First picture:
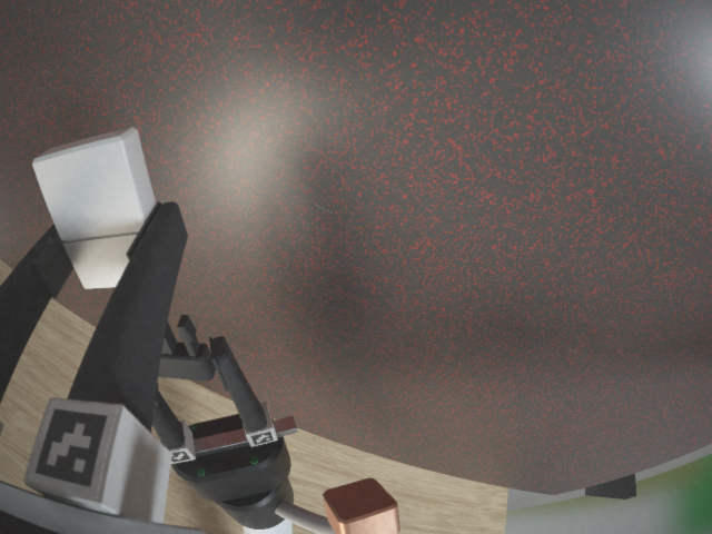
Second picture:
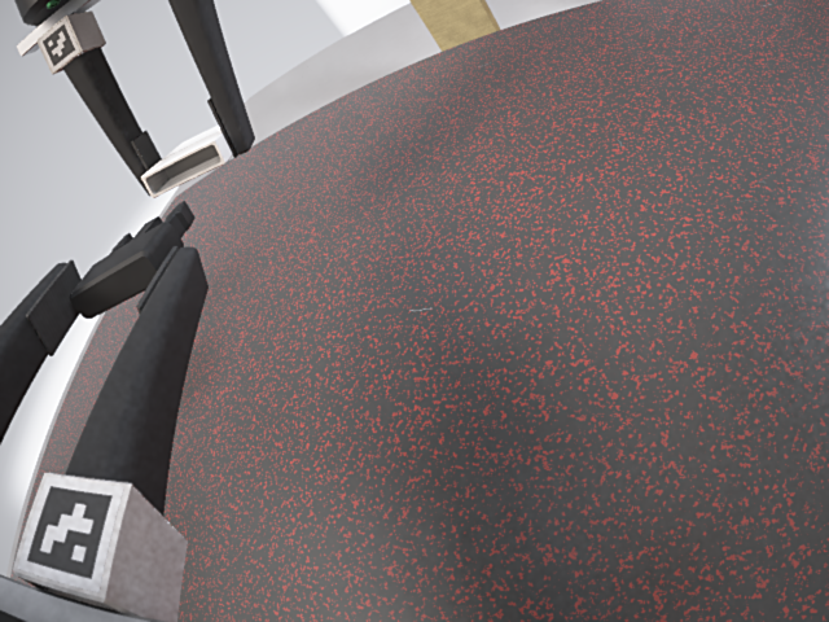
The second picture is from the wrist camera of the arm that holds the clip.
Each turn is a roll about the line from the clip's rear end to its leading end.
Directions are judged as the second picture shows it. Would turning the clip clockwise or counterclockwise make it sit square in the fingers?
Clockwise
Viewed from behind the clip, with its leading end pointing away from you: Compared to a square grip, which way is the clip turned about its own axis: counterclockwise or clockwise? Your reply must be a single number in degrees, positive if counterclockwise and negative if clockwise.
19
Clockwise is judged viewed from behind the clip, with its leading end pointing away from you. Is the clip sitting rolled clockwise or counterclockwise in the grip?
Counterclockwise
